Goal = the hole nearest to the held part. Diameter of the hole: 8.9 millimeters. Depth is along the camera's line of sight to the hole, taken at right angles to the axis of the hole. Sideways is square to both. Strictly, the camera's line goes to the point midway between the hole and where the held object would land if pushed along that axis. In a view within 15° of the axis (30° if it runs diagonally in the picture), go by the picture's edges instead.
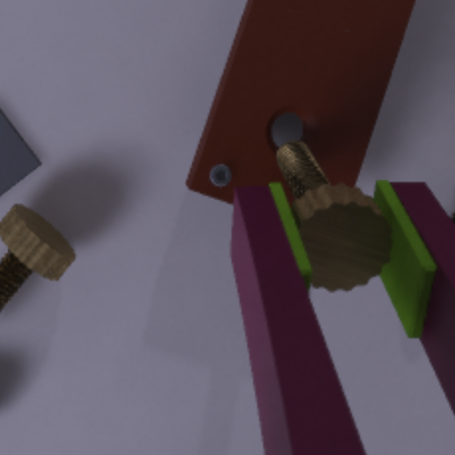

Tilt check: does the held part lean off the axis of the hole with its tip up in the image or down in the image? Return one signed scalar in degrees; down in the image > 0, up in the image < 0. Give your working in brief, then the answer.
Tip at (293, 155)
30 mm back along its center line: (334, 233)
If it were straight, that would be at (338, 182)
The difference has a component of 47.1 px down in the image
At about 5.37 px/mm, that's 47.1 / 5.37 = 8.8 mm
Its rear end leans asin(8.8 / 30) = 17° that way, so its tip points up in the image
=> -17
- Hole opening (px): (292, 133)
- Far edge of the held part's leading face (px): (307, 162)
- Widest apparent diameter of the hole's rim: 39 px
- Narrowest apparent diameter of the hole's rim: 38 px
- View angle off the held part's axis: 32 degrees
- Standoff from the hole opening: 1.3 mm
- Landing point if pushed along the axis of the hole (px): (291, 154)
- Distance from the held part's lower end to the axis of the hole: 4.8 mm
